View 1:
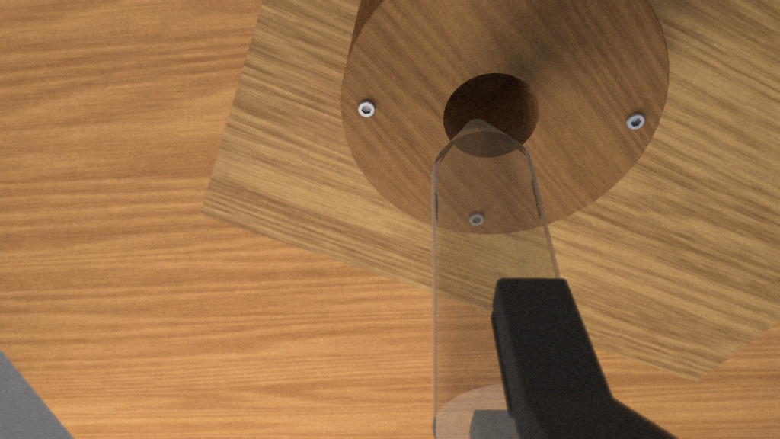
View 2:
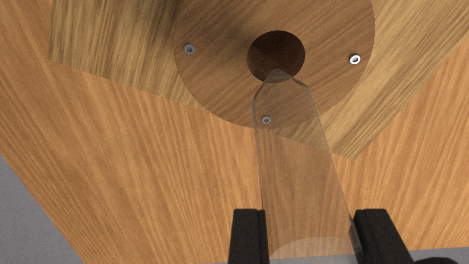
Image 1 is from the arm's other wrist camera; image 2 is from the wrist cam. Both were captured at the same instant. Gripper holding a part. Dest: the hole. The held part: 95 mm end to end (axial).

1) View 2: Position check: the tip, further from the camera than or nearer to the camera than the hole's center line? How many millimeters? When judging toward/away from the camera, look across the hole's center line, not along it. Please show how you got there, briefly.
View 2: tip at (276, 74), hole at (275, 58)
View 1: tip at (476, 128), hole at (490, 117)
Let g be the gap along the axis, d the offset away from view 2's camera, and s the offset to the right in view 2
s ≈ -1.3 mm
In view 2 it looks 7.5 mm out along the axis: 0.49 g + 0.87 d + 0.01 s = 7.5
In view 1 it looks -4.6 mm across the axis (right is positive): -1.0 d - 0.05 s = -4.6
Solving: g = 7.0 mm, d = 4.7 mm
Answer: Further, 4.7 mm

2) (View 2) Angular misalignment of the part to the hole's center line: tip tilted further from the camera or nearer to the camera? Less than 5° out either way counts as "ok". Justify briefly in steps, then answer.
Tip at (276, 74)
50 mm back along its center line: (291, 147)
If it were straight, that would be at (290, 145)
The difference has a component of 2.5 px further from the camera
At about 1.97 px/mm, that's 2.5 / 1.97 = 1.3 mm
Its back end leans asin(1.3 / 50) = 1° that way, so its tip points nearer to the camera
Answer: ok

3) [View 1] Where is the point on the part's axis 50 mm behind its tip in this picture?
(490, 244)

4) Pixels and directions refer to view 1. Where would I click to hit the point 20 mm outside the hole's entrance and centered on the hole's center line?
(498, 153)

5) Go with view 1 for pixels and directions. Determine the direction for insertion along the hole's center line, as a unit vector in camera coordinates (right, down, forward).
[0.03, -0.63, 0.78]

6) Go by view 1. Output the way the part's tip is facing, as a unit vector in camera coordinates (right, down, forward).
[0.06, -0.64, 0.77]

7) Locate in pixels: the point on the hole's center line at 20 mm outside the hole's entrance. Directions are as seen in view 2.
(280, 80)

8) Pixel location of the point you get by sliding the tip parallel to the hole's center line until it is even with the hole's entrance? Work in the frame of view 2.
(274, 67)

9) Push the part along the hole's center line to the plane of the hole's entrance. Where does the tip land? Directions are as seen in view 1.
(474, 116)
